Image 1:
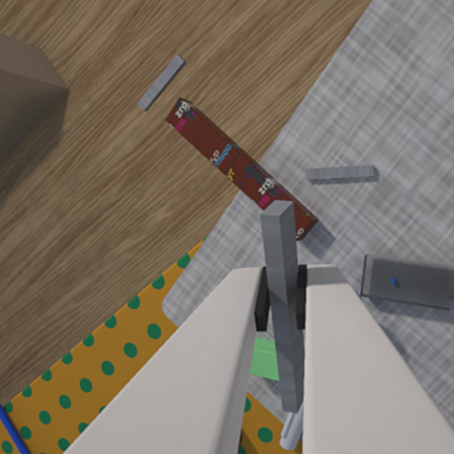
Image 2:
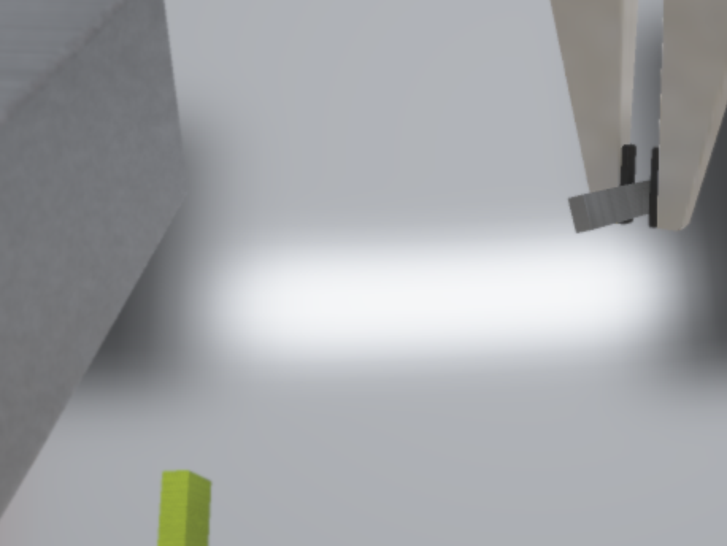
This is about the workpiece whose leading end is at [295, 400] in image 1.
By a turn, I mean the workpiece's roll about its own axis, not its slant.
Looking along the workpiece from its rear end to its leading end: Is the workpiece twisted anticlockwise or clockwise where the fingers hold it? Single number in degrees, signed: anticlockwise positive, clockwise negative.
-18

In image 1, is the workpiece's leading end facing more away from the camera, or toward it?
away

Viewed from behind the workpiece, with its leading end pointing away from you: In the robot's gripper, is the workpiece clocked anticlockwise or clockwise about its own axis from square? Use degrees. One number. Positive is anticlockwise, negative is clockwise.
-18
